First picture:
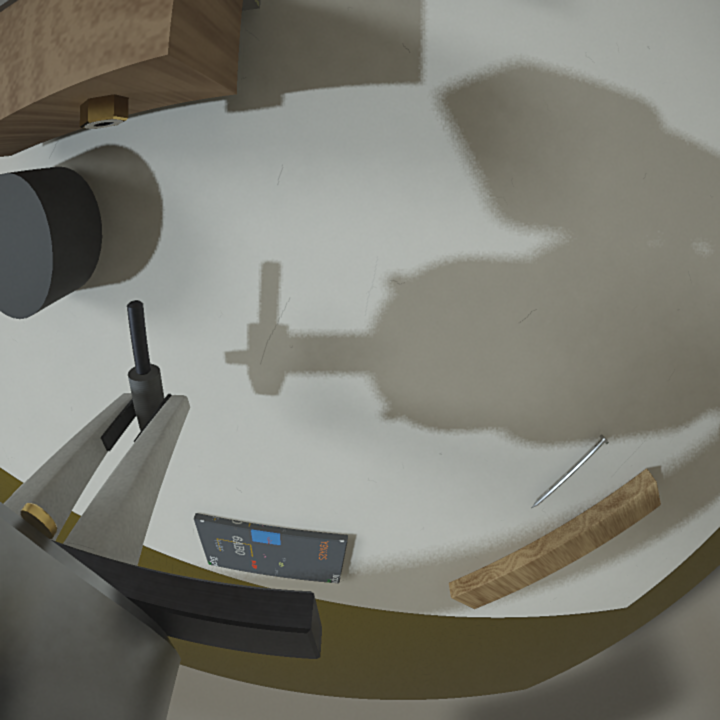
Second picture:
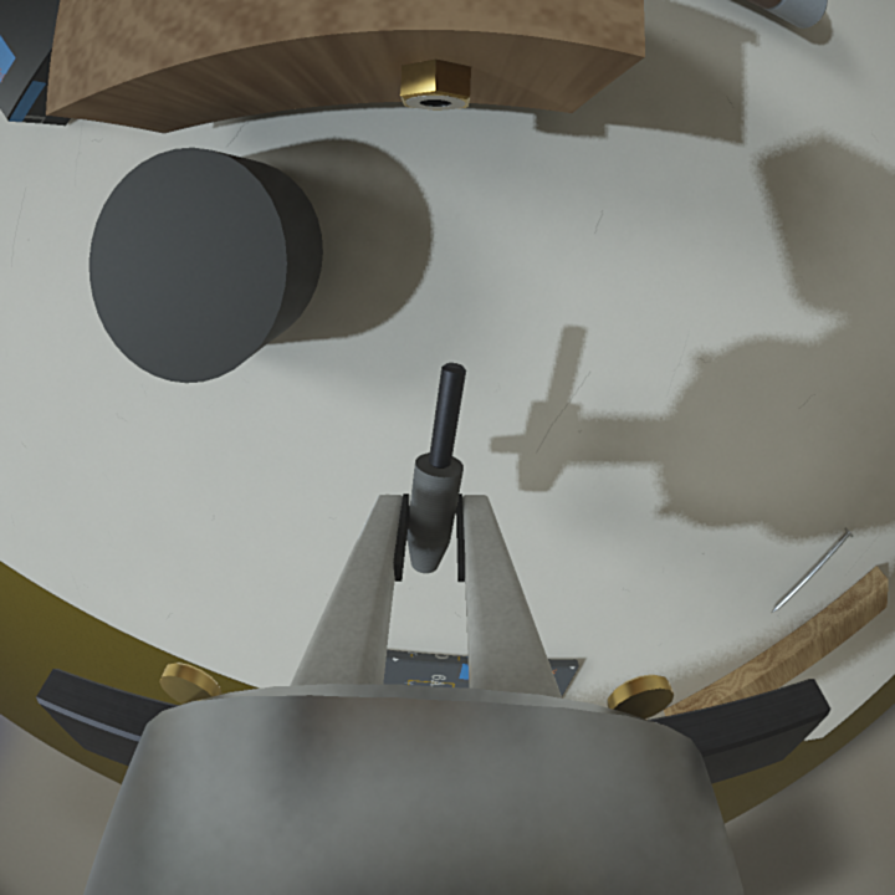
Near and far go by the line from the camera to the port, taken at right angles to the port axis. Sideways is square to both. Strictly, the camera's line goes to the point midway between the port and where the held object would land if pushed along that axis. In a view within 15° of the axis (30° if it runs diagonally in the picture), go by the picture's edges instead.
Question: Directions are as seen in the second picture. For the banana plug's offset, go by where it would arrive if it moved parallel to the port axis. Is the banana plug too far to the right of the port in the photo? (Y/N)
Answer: Y
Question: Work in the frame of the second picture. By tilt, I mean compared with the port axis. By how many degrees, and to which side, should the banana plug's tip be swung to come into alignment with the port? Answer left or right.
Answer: 6 degrees, left
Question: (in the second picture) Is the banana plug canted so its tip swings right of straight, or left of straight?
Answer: Right
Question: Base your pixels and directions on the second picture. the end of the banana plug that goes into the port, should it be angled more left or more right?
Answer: left
